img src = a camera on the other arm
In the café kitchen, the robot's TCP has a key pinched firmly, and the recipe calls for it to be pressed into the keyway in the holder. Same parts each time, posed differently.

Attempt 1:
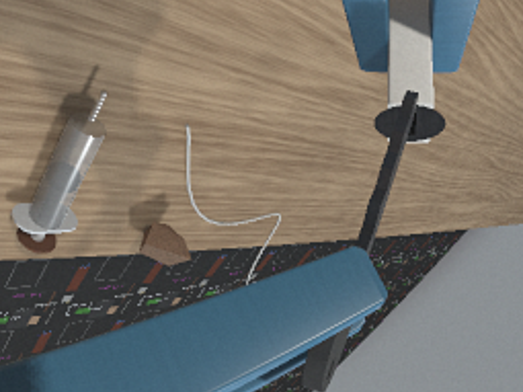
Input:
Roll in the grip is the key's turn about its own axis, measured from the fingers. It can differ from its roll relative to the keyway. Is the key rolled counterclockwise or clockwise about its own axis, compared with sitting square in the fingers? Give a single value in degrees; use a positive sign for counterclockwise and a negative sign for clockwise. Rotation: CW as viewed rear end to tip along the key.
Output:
7
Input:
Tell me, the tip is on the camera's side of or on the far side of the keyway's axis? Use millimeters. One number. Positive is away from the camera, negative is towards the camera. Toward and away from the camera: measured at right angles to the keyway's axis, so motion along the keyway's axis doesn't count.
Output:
-12.6
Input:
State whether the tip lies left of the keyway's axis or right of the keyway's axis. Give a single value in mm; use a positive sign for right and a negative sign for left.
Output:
0.6
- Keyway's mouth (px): (409, 123)

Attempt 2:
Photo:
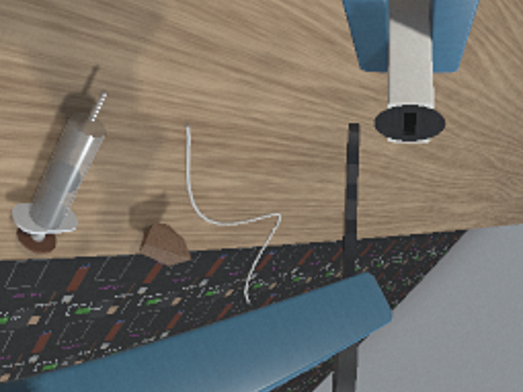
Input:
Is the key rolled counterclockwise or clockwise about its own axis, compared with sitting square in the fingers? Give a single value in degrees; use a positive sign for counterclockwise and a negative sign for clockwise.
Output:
10
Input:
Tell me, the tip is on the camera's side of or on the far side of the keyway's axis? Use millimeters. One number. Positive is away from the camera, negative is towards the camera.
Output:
-1.0
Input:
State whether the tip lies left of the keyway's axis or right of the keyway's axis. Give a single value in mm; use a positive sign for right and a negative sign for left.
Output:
-11.3
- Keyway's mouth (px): (409, 123)

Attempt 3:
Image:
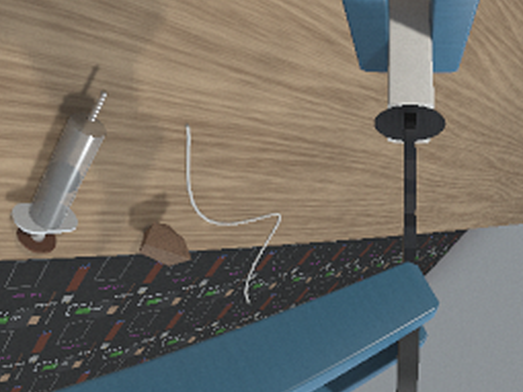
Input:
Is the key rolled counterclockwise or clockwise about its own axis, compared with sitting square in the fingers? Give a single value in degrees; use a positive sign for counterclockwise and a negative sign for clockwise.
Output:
0
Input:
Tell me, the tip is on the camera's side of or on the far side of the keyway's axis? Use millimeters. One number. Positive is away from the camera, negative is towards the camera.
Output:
0.0
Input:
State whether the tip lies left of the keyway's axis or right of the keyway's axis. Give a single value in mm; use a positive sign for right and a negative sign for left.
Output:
0.0
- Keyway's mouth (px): (409, 123)
